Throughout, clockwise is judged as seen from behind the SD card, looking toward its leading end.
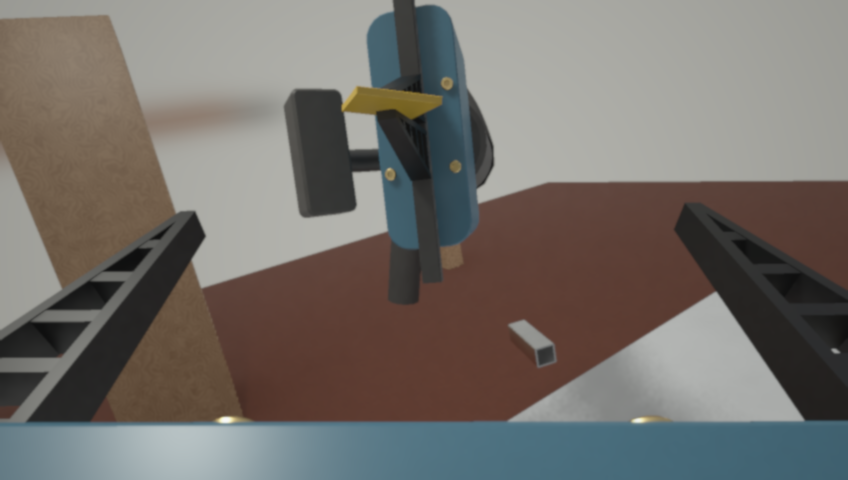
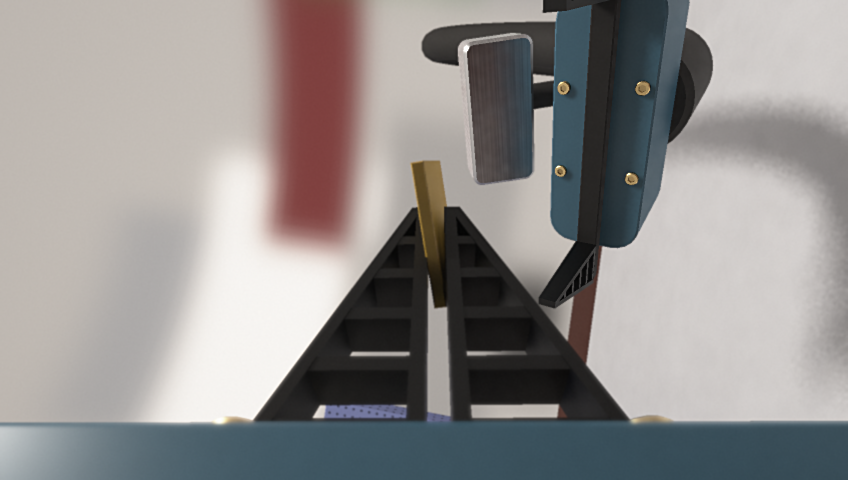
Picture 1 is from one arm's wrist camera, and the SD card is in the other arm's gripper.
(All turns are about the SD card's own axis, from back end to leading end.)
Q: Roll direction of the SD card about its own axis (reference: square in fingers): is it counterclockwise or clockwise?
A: Counterclockwise
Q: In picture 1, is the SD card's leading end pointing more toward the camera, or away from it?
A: Toward
